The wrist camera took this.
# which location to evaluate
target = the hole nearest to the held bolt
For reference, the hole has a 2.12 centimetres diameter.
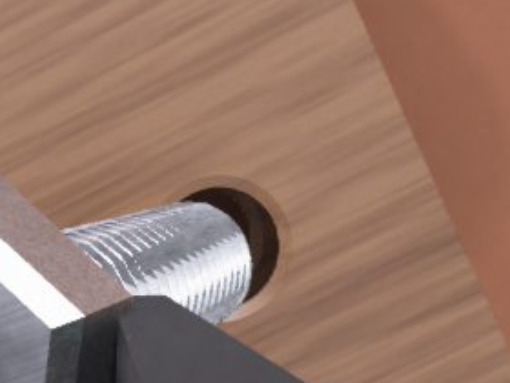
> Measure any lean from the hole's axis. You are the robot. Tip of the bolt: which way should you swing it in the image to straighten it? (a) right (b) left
b

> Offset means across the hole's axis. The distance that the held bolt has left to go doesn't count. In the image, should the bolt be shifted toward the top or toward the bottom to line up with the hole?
Toward the top

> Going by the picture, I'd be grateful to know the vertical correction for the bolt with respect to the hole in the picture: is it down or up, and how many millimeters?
Up, 1 mm

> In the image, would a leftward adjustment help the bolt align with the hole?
No

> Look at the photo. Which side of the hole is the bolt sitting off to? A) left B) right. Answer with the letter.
A

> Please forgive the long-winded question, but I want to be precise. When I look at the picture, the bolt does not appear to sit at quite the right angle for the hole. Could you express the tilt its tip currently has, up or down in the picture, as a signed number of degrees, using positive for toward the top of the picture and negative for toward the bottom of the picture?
+3°

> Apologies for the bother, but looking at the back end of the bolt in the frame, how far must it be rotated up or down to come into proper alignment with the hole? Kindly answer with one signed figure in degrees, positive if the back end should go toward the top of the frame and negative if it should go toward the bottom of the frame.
+3°
